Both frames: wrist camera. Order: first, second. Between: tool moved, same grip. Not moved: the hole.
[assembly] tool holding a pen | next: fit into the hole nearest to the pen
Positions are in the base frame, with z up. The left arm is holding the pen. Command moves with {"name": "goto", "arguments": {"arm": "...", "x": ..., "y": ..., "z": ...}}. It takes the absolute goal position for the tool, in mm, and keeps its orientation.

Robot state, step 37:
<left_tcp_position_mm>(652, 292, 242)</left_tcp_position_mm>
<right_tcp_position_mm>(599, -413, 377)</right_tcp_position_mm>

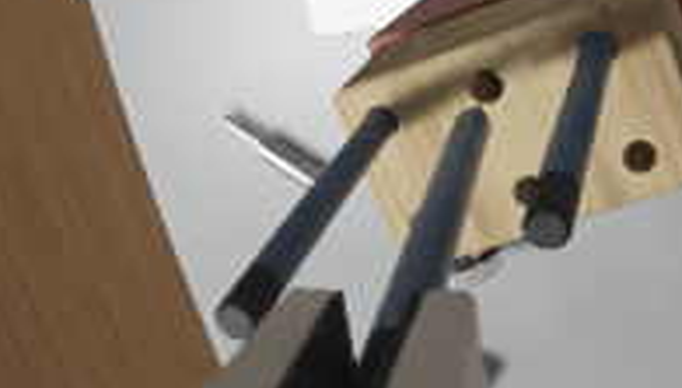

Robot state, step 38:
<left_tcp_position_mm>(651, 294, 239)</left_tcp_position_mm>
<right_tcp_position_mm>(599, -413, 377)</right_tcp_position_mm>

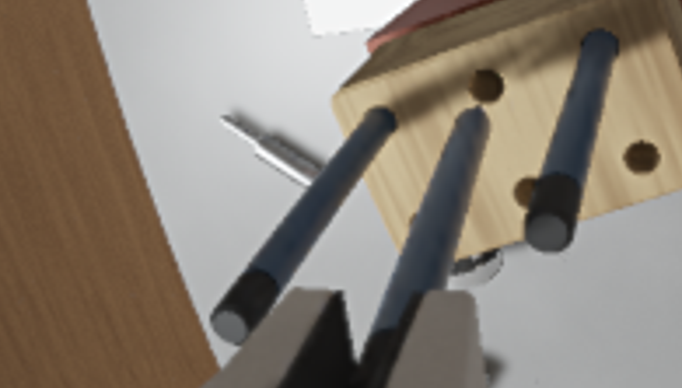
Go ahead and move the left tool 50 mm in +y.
{"name": "goto", "arguments": {"arm": "left", "x": 651, "y": 344, "z": 239}}
